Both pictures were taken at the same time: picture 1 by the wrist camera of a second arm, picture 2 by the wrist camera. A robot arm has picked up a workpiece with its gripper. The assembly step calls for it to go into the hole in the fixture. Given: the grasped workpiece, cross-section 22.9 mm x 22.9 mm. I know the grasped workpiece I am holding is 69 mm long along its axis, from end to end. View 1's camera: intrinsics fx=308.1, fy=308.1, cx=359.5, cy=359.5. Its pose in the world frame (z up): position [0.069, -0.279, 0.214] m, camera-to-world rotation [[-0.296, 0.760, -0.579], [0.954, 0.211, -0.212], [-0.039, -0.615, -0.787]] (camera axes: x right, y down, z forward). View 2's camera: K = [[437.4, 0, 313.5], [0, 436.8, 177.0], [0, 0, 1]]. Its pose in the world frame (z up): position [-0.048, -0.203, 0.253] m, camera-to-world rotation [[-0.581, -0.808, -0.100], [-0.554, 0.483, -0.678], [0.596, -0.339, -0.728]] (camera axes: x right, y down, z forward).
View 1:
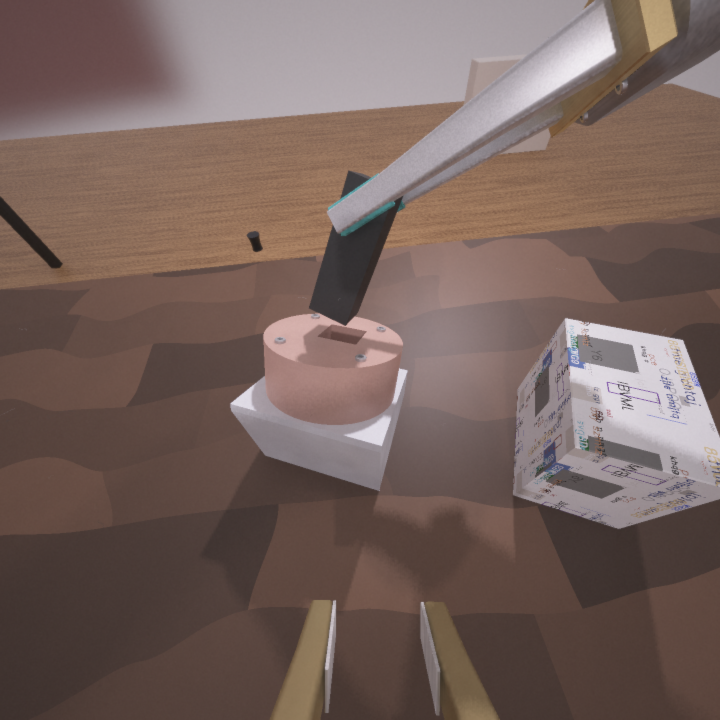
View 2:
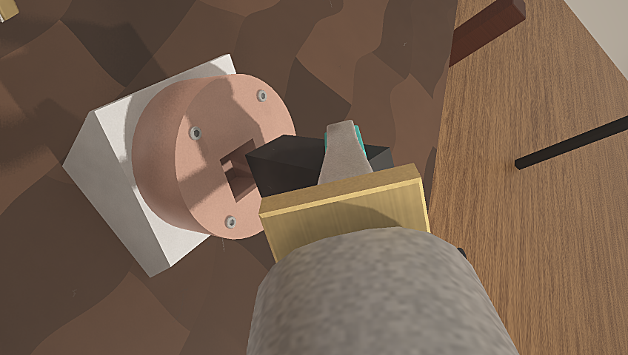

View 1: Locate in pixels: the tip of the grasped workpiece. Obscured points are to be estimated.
(334, 310)
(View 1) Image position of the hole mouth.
(343, 333)
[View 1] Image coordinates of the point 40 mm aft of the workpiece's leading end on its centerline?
(357, 243)
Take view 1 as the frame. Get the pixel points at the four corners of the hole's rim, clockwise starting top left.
(316, 336), (331, 324), (367, 331), (356, 344)
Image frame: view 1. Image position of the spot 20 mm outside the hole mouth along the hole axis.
(345, 301)
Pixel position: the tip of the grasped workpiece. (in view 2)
(272, 165)
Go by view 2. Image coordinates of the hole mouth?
(244, 170)
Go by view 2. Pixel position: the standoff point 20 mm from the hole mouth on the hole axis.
(274, 172)
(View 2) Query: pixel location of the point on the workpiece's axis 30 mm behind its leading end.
(309, 174)
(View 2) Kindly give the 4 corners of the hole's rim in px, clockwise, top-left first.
(219, 159), (252, 138), (266, 179), (236, 203)
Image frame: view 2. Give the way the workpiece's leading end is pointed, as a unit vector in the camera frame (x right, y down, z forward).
[-0.60, -0.14, 0.79]
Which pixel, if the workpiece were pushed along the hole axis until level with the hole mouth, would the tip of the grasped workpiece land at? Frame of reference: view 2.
(253, 164)
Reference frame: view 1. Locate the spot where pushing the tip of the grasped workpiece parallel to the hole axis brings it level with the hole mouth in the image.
(333, 331)
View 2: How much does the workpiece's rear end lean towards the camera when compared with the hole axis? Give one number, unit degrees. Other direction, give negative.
15
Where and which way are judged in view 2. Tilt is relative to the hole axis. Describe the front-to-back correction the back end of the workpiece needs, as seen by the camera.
Leaning away from the camera
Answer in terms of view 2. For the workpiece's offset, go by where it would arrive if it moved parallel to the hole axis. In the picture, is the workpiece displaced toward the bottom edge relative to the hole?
No
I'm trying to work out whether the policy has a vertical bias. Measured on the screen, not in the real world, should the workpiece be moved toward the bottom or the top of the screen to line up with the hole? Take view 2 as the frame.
Bottom
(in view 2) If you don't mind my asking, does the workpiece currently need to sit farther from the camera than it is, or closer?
closer
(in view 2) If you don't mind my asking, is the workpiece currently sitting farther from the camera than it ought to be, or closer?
farther
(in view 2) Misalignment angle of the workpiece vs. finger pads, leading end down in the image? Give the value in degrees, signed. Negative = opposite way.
3
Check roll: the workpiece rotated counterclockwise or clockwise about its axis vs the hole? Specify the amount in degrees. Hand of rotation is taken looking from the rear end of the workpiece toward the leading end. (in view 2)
0°
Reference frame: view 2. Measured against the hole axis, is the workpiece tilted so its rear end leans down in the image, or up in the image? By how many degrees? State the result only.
down, 5°
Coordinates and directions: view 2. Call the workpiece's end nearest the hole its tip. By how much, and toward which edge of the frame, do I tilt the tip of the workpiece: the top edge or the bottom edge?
5° toward the bottom edge
